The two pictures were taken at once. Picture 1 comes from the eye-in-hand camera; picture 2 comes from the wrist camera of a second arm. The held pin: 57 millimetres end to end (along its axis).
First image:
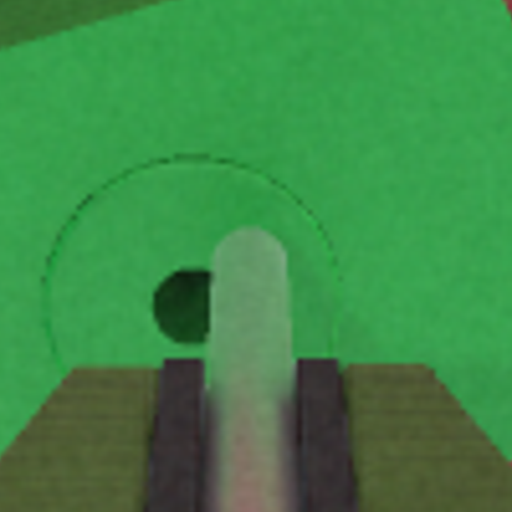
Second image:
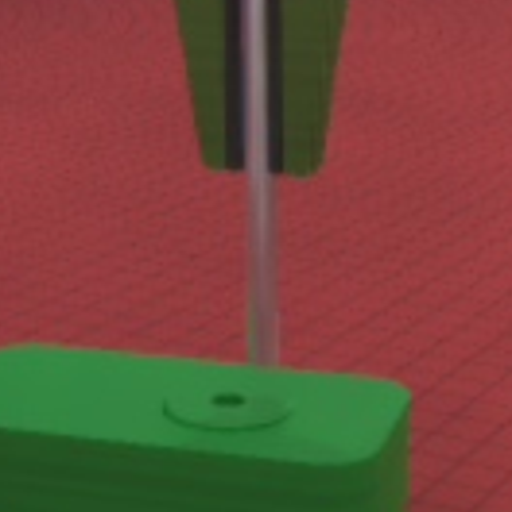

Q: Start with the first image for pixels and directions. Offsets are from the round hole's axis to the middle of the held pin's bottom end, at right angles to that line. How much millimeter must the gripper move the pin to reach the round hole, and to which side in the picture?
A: 4 mm to the left
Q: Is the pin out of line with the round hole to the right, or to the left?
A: right
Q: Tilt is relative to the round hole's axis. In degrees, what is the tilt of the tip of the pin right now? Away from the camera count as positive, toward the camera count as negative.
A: +3.1°
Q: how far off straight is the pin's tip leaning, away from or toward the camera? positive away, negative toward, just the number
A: +3.1°
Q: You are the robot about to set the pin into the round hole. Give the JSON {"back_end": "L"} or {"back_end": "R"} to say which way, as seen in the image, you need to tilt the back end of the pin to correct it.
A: {"back_end": "R"}
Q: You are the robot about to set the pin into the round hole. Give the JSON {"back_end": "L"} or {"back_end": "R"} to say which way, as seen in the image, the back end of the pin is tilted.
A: {"back_end": "L"}
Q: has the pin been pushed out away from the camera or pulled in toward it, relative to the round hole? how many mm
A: pulled in toward the camera, 4 mm
